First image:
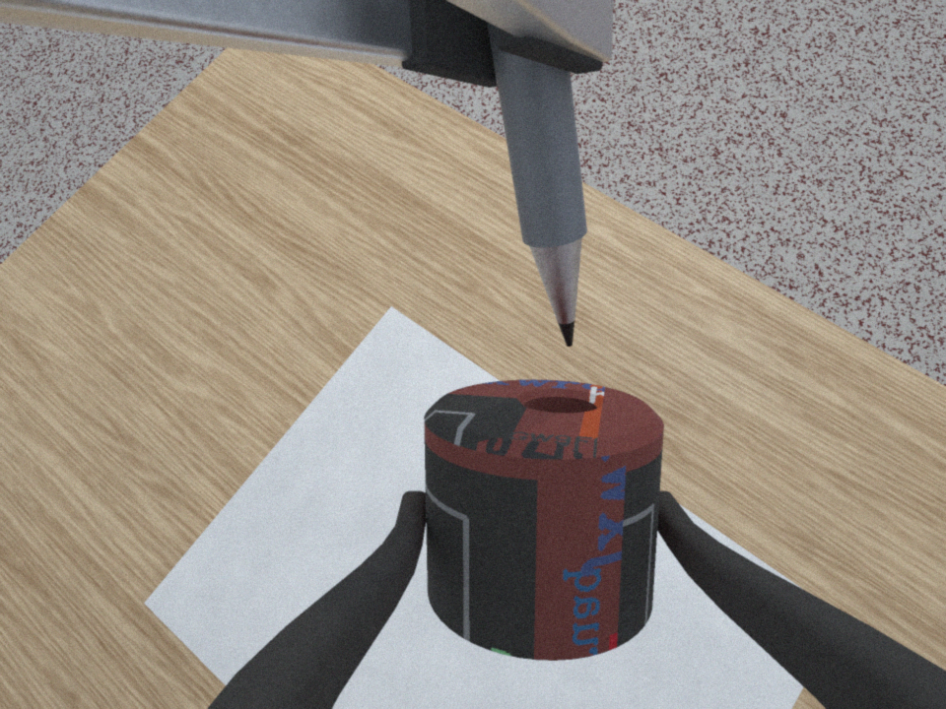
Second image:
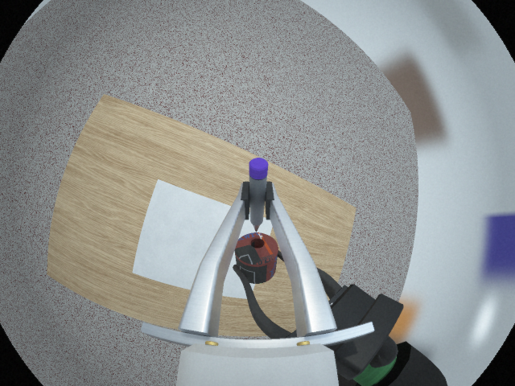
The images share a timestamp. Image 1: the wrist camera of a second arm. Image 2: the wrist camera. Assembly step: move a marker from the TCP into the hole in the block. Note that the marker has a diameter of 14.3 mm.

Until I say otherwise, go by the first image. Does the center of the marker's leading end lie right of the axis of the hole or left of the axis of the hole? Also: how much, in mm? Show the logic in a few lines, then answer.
Leading end at x=569, y=345, hole at x=560, y=400
Gap along the axis ≈ 11.9 mm
Pushed straight in, it lands at x=568, y=392
Its miss has a component of 7.7 px right
Scale that way ≈ 4.19 px/mm
Offset = 7.7 / 4.19 = 1.8 mm
Answer: 1.8 mm right
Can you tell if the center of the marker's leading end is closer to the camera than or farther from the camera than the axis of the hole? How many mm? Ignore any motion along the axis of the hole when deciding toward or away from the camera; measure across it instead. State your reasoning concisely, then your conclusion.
The first image: leading end at x=569, y=345, hole at x=560, y=400
The second image: leading end at x=256, y=231, hole at x=257, y=242
Let g be the gap along the axis, d the offset away from the first image's camera, and s the offset to the right in the first image
s ≈ 1.8 mm
In the first image it looks 13.3 mm out along the axis: 0.96 g + 0.27 d = 13.3
In the second image it looks 13.3 mm out along the axis: 0.69 g + 0.64 d + 0.32 s = 13.3
Solving: g = 11.9 mm, d = 7.1 mm
Answer: 7.1 mm farther
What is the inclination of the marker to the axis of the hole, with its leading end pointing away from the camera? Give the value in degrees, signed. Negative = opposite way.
20
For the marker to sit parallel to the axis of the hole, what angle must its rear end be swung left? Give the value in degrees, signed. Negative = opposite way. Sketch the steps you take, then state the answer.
Leading end at x=569, y=345
50 mm back along its center line: x=541, y=135
If it were straight, that would be at x=575, y=128
The difference has a component of 33.1 px left
At about 4.7 px/mm, that's 33.1 / 4.7 = 7.0 mm
Its rear end leans asin(7.0 / 50) = 8° that way, so its leading end points right
Answer: -8
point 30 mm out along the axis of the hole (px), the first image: x=563, y=272
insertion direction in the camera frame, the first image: [0.00, 0.98, 0.20]
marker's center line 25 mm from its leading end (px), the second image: x=256, y=221
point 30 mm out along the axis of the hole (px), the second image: x=257, y=223
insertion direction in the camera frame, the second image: [0.00, 0.86, 0.51]
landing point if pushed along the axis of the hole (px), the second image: x=256, y=238
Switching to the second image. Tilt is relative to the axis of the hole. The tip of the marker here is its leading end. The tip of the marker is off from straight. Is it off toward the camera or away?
away
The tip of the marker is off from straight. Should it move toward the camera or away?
toward
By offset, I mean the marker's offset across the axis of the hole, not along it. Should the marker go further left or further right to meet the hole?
right
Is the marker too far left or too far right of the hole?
left
